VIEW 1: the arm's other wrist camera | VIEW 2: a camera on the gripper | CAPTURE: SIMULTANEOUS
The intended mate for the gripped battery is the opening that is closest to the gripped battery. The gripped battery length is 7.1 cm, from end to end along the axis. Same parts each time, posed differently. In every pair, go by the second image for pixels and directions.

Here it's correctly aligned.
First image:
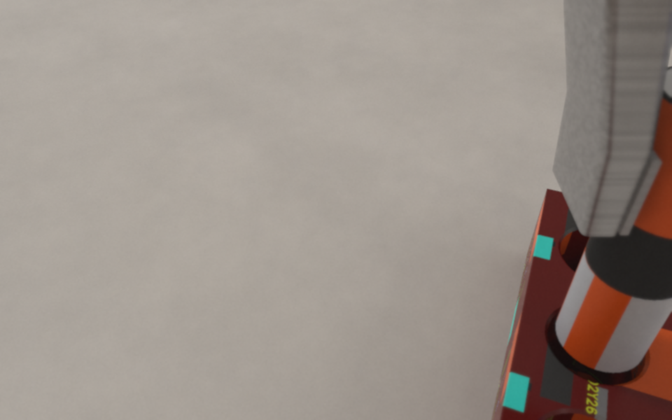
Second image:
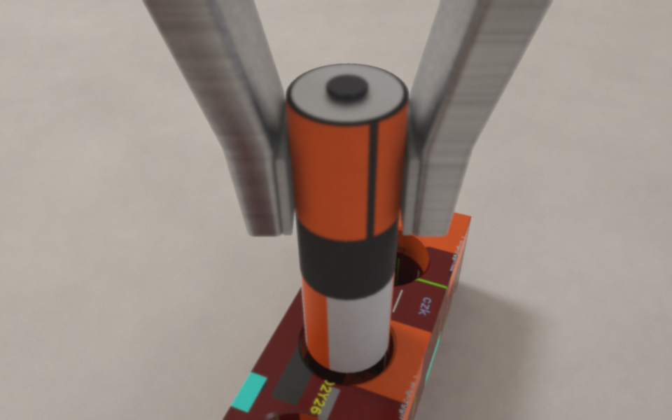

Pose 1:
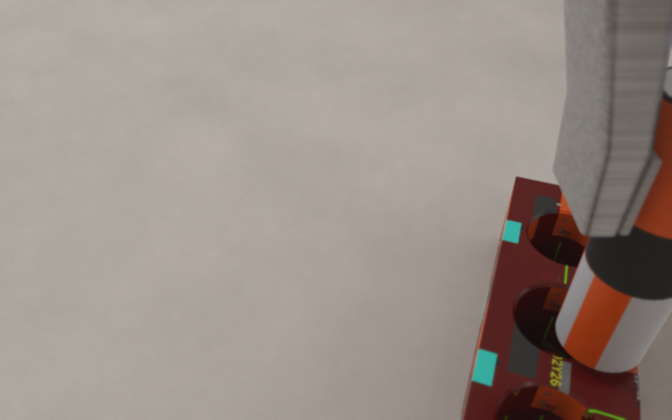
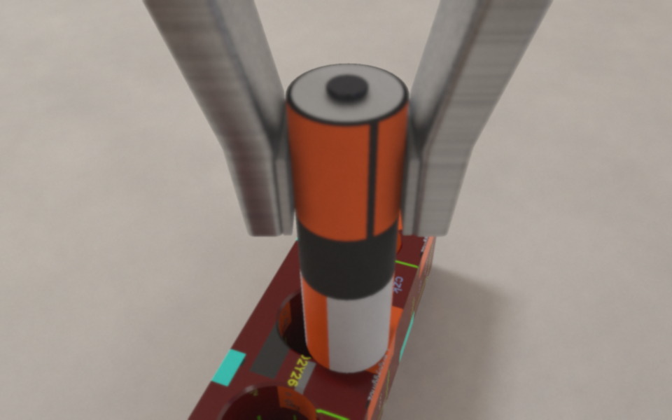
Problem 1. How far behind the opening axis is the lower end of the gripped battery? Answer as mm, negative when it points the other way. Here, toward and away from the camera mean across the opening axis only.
-8
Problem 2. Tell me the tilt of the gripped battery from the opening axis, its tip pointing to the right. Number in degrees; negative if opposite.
0
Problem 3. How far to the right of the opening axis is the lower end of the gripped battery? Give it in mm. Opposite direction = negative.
6
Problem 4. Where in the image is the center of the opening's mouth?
(323, 319)

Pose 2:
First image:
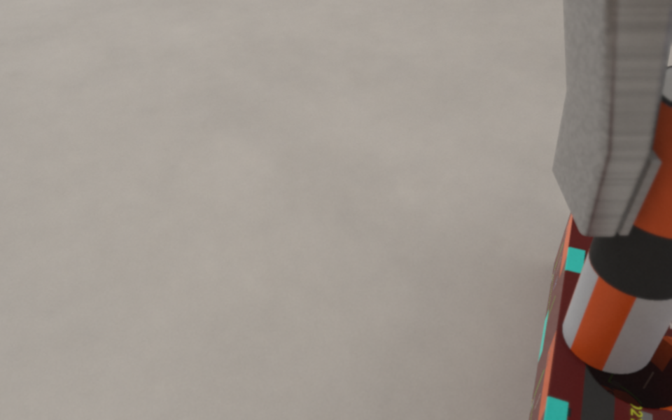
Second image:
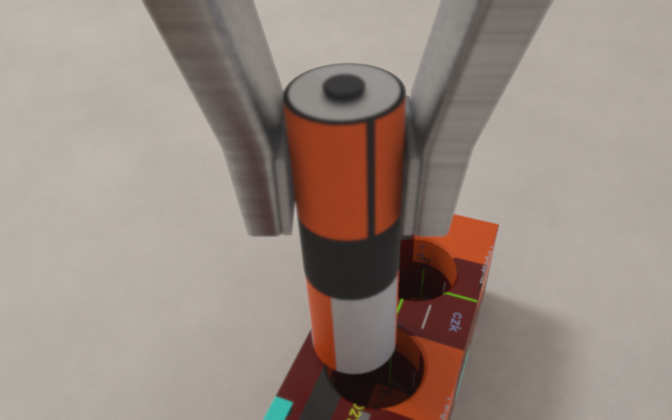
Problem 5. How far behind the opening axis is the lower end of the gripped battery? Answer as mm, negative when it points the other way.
7
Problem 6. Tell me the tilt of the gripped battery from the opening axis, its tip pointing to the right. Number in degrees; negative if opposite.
0
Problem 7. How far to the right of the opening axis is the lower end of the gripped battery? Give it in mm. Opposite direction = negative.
-5
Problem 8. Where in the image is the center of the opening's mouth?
(375, 361)

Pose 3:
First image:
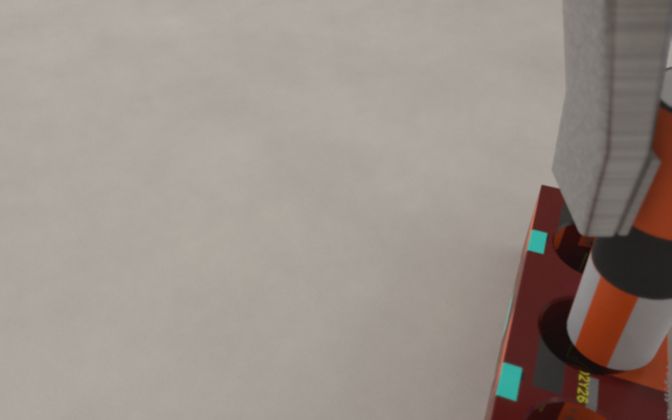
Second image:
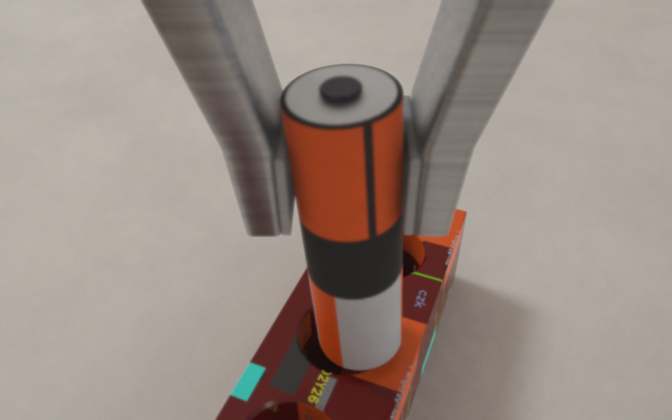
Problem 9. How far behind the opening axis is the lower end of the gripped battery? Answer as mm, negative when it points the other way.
-3
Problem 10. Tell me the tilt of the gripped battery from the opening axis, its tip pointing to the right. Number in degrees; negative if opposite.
4
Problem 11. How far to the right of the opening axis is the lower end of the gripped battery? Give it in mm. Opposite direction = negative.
4
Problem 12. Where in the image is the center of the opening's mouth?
(344, 333)
